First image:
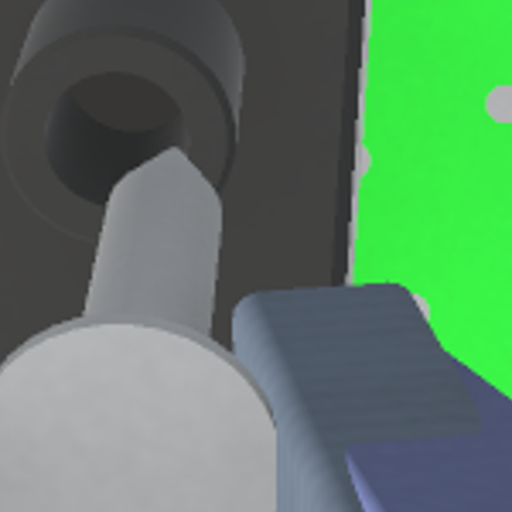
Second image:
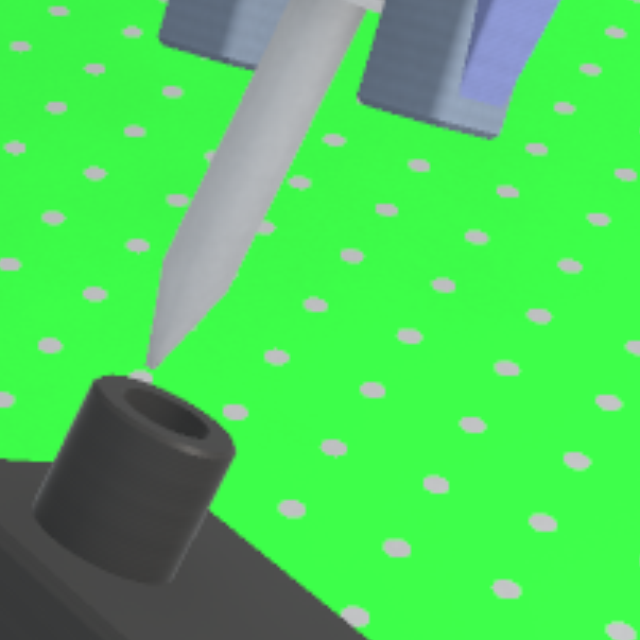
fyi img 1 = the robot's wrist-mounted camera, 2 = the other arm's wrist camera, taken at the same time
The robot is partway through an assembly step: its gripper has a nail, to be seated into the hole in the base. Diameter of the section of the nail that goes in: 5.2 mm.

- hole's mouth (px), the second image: (166, 412)
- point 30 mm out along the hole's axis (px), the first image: (55, 410)

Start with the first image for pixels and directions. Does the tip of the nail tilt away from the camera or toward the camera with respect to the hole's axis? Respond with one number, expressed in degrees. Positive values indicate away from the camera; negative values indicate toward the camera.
0

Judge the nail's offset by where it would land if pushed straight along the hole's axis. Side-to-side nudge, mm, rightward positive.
-3 mm

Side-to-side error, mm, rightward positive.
3 mm

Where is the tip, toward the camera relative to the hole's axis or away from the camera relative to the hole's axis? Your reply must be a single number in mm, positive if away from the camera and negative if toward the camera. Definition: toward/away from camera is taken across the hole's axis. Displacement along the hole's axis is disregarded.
-1

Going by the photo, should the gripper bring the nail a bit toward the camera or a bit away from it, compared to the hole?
A bit away from the camera, 1 mm.
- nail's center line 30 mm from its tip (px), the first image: (128, 437)
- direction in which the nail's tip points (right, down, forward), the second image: [-0.39, 0.89, 0.23]
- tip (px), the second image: (150, 366)
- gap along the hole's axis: 2 mm
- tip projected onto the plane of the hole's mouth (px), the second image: (137, 391)
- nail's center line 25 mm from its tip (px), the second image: (298, 67)
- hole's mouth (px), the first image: (116, 140)
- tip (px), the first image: (174, 155)
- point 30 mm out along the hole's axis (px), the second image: (346, 49)
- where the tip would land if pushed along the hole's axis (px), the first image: (176, 139)

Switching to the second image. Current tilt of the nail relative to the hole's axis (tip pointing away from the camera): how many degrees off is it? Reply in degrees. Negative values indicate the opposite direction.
0
